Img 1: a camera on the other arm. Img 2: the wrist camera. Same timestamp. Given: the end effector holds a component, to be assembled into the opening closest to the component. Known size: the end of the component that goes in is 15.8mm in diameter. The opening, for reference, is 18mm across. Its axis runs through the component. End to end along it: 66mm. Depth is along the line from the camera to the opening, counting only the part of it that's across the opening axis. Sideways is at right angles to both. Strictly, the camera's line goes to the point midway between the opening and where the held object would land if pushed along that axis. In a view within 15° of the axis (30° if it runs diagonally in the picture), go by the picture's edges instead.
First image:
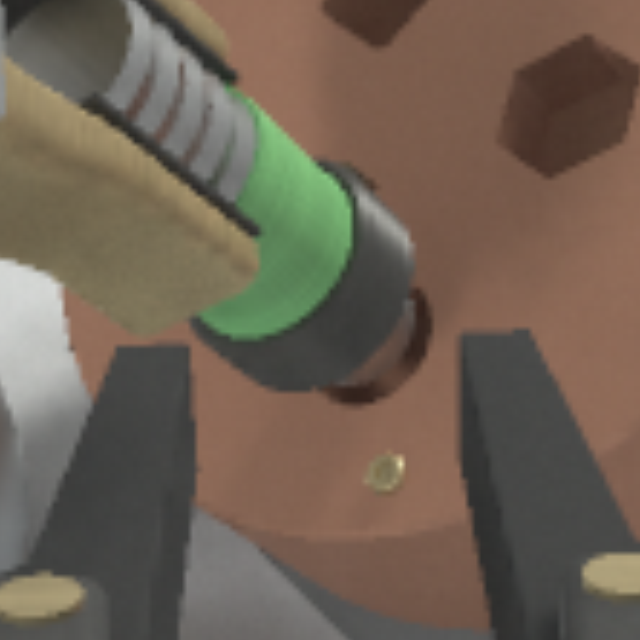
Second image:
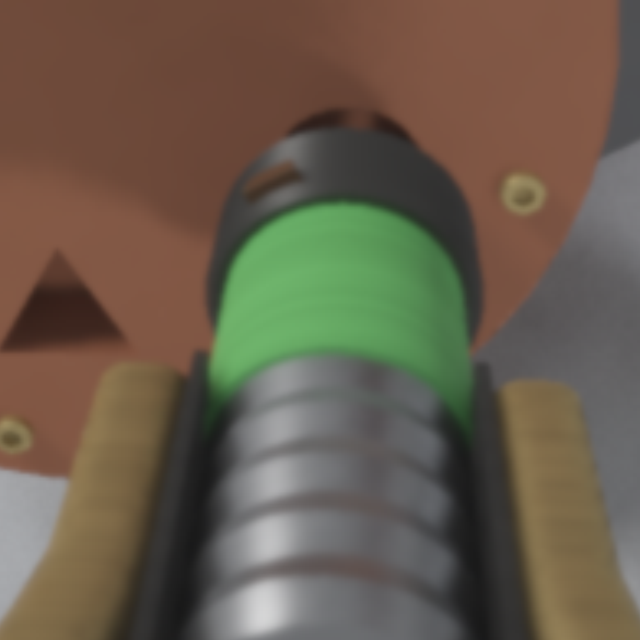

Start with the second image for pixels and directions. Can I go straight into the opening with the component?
Yes. It's lined up and straight, so slide it straight in.
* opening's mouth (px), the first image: (369, 340)
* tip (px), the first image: (362, 332)
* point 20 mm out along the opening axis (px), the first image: (288, 272)
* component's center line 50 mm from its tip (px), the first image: (141, 139)
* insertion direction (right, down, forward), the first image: [0.52, 0.46, 0.72]
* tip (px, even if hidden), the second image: (348, 185)
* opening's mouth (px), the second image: (349, 178)
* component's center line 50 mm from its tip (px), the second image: (334, 532)
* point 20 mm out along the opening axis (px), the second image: (345, 280)
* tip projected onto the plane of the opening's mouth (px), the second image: (349, 175)
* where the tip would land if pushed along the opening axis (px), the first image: (371, 339)
